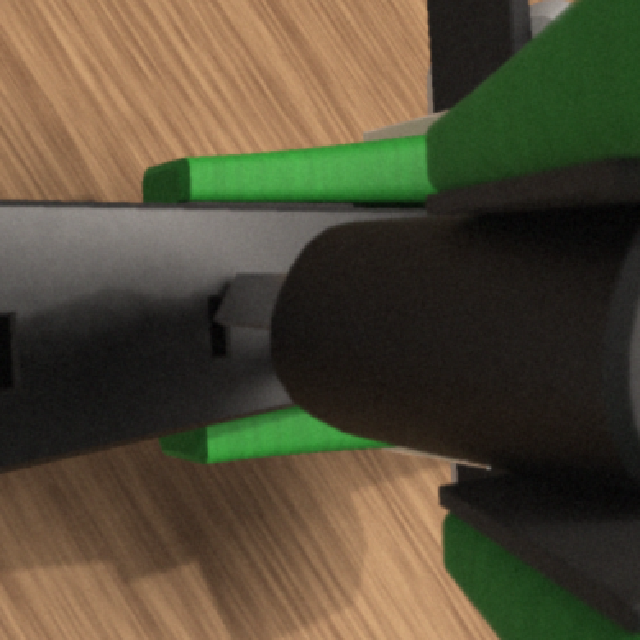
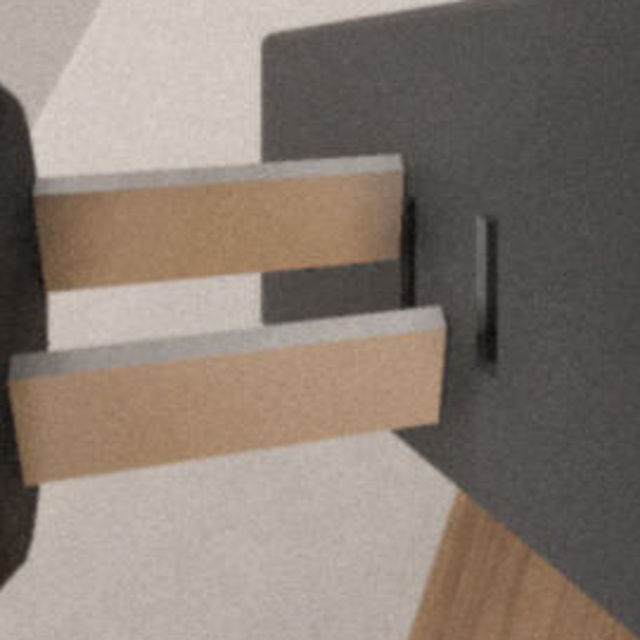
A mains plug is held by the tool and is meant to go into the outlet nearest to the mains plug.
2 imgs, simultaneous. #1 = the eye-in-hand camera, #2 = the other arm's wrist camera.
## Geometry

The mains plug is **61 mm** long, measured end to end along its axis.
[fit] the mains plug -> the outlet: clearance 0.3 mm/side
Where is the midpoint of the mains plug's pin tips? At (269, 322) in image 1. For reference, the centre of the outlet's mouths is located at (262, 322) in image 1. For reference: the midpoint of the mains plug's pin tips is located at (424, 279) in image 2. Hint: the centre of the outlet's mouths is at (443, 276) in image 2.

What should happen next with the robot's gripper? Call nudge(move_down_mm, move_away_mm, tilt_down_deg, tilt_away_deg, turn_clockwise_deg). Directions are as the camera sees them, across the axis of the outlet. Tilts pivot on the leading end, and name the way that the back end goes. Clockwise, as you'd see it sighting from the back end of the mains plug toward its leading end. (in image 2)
nudge(-0.1, 0.2, -1, -8, -32)

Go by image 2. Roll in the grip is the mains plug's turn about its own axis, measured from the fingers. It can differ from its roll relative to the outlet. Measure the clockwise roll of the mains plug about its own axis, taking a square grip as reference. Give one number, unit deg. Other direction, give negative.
32

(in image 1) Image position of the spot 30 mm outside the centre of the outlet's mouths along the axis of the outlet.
(450, 319)

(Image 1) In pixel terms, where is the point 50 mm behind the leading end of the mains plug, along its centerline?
(596, 349)

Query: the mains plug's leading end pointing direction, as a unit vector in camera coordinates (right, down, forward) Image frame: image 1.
[-0.71, 0.01, 0.70]

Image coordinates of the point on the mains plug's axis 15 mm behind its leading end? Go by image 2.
(105, 313)

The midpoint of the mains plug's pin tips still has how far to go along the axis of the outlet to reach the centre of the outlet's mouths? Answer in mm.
1 mm

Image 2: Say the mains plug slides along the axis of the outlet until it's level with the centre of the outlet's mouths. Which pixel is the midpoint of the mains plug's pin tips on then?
(444, 277)

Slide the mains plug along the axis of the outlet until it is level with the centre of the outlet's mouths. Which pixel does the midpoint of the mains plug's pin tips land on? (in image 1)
(263, 322)
